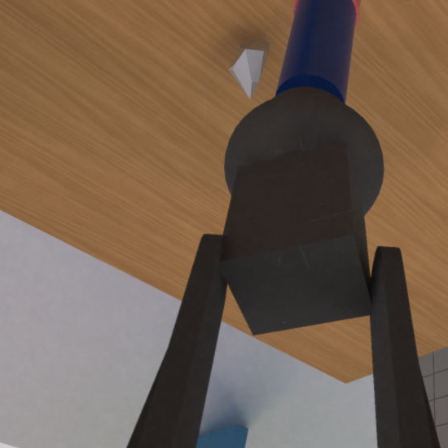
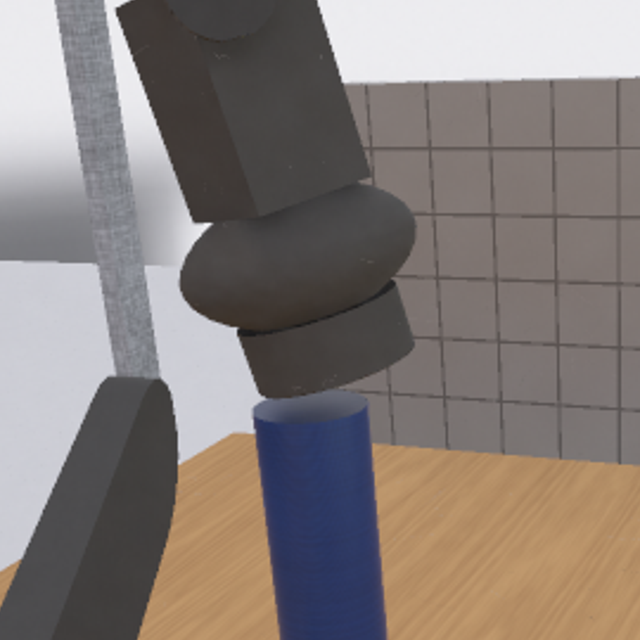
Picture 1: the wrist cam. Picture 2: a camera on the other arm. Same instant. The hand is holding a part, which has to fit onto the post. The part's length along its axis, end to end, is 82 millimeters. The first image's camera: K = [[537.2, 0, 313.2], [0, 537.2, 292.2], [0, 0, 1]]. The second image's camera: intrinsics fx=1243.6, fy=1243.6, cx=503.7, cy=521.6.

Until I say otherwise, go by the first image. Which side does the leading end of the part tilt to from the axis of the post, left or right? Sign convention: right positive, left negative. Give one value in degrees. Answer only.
-3

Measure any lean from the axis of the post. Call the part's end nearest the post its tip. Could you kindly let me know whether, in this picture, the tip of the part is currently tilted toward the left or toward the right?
The tip is tilted toward the left.

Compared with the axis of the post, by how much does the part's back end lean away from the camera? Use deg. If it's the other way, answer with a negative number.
-13

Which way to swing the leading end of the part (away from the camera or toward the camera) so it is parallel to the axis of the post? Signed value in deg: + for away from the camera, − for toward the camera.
-13

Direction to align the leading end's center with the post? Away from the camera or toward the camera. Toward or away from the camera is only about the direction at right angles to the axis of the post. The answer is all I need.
toward

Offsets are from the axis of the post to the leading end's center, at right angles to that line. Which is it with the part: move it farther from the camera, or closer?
Move it closer to the camera, 6.8 mm.

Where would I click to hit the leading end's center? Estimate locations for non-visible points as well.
(305, 135)

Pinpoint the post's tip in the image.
(309, 106)

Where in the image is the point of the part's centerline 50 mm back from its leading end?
(302, 215)

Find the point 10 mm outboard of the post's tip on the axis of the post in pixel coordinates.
(306, 124)

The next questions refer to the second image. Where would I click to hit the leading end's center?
(337, 368)

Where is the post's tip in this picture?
(310, 405)

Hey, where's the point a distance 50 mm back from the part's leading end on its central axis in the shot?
(259, 140)

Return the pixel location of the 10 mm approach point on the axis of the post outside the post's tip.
(305, 362)

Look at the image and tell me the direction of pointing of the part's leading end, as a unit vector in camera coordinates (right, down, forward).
[0.27, 0.89, 0.36]

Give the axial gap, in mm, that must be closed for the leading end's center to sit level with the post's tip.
7.8 mm

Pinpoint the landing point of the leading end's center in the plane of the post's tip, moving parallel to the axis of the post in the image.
(340, 402)

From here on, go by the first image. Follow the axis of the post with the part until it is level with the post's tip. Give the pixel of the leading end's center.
(308, 122)

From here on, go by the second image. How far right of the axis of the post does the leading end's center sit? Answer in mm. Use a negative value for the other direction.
6.7

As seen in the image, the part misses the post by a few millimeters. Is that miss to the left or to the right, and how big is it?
To the right, 6.7 mm
